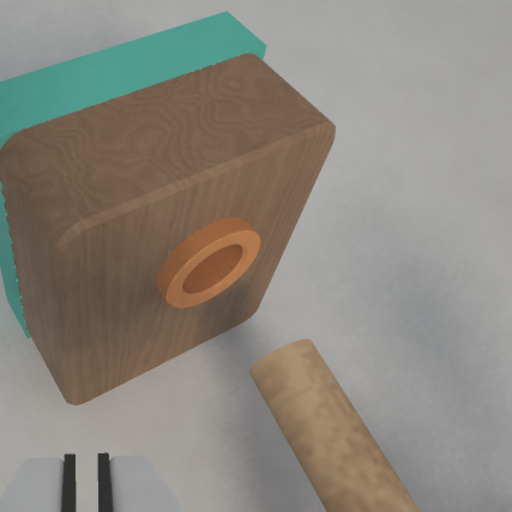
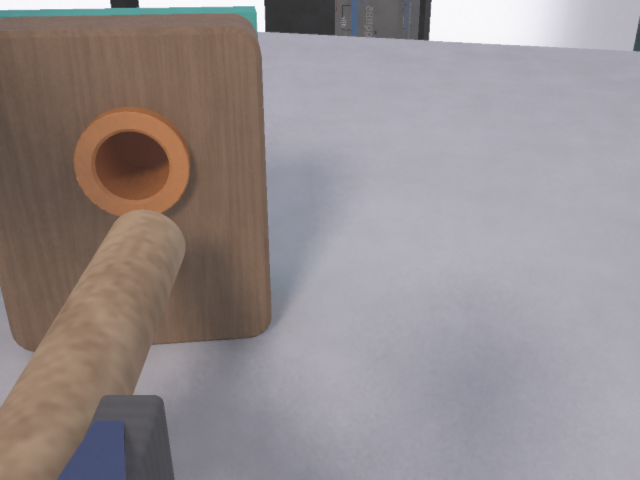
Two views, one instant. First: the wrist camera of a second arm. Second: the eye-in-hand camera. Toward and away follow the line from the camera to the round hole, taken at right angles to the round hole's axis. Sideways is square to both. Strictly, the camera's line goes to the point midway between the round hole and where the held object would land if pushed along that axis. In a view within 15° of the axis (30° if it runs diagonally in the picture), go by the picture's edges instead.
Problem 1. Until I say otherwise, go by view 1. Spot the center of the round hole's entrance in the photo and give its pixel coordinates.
[214, 271]

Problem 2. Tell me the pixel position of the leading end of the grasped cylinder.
[280, 357]

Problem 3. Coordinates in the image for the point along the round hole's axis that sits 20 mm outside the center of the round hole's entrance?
[258, 327]

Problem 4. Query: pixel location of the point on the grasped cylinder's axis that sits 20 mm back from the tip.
[319, 423]

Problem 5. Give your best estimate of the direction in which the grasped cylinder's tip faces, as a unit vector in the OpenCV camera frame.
[-0.37, -0.79, 0.49]

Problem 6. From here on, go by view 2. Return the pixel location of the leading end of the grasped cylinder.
[147, 244]

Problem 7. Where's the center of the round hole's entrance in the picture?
[132, 167]

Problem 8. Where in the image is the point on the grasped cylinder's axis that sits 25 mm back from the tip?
[121, 297]

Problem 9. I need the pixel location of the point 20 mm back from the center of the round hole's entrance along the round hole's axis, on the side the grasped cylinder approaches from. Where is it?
[121, 193]

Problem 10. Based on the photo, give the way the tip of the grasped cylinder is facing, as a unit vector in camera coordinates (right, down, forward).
[0.00, -0.47, 0.88]

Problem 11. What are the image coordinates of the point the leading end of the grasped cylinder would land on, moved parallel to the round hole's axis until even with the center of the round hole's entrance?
[157, 204]

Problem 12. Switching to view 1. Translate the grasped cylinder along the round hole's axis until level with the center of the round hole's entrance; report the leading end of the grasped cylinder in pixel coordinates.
[223, 286]

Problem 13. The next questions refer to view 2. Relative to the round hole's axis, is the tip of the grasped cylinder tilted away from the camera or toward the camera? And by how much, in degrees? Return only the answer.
Toward, 5 deg

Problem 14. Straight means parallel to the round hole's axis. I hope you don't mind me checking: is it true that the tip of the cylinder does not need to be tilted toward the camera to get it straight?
Yes

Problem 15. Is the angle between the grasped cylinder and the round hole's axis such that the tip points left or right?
Right

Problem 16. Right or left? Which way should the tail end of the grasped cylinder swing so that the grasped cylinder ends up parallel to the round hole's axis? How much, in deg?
Right, 5 deg

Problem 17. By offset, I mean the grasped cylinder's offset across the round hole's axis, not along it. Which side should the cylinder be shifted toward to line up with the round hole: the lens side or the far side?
the lens side

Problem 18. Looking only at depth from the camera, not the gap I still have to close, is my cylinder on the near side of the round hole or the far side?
It's on the far side.
